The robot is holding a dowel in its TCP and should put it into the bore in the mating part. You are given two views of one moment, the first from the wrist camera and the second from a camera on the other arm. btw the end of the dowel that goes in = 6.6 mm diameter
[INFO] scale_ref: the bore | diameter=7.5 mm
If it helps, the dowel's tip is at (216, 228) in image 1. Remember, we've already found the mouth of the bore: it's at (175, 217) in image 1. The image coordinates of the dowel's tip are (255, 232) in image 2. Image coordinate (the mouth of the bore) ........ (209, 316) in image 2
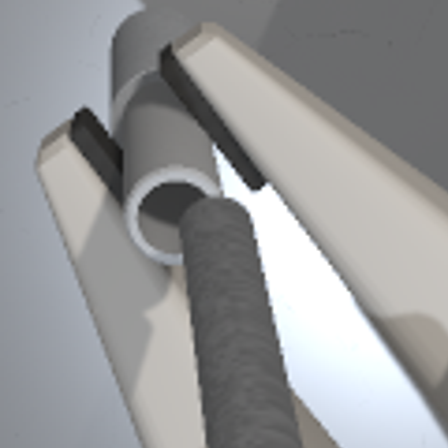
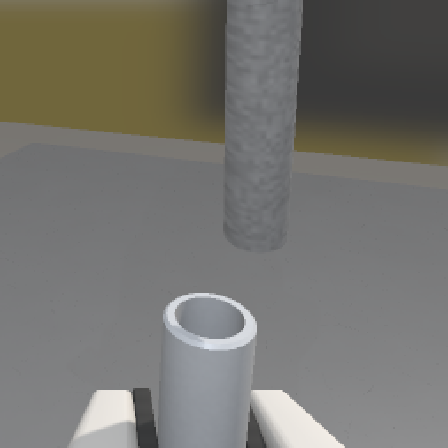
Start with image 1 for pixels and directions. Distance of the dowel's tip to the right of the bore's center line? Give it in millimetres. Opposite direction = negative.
+3.5

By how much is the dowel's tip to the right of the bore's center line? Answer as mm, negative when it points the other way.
+3.5

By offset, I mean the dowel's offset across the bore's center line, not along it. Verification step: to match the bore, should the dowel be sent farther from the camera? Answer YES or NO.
YES

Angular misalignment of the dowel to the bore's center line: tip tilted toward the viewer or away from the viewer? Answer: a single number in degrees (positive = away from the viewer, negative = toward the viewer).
-10

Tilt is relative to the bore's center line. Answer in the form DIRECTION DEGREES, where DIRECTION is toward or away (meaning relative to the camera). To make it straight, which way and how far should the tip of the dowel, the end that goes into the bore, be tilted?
away 10
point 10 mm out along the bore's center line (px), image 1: (181, 262)
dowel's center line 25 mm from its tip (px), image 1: (251, 429)
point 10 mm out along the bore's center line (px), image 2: (215, 233)
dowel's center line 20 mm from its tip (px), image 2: (262, 56)
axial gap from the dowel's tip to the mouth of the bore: 9.8 mm
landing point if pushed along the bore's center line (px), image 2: (248, 314)
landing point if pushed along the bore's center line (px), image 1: (208, 187)
